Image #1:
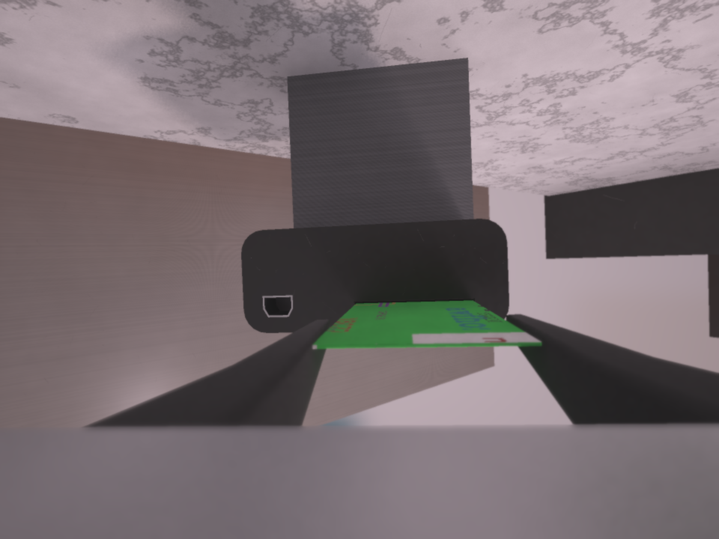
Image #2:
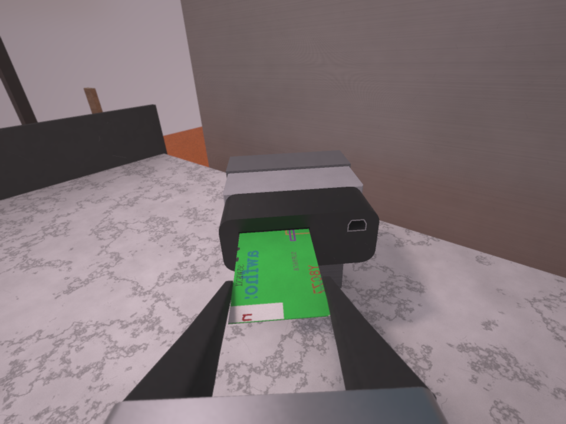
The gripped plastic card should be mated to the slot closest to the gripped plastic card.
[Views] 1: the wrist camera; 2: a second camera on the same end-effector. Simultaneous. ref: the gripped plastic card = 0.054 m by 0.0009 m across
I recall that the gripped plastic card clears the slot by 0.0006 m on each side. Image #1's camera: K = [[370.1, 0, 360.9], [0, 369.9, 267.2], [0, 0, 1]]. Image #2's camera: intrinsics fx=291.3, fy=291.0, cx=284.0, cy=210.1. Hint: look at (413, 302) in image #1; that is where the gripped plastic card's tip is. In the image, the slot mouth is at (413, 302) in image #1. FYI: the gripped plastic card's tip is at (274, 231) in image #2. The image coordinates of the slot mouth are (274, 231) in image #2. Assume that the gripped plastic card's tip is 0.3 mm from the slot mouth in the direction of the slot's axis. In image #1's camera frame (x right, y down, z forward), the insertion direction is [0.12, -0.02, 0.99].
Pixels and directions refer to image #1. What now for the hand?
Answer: It's lined up and straight, so push it straight in.
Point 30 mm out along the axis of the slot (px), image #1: (414, 312)
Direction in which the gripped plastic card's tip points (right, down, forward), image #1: [0.12, -0.02, 0.99]
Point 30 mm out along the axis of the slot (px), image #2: (276, 254)
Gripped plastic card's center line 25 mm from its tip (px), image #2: (275, 250)
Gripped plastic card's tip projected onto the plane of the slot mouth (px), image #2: (274, 231)
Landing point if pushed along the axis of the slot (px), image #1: (413, 302)
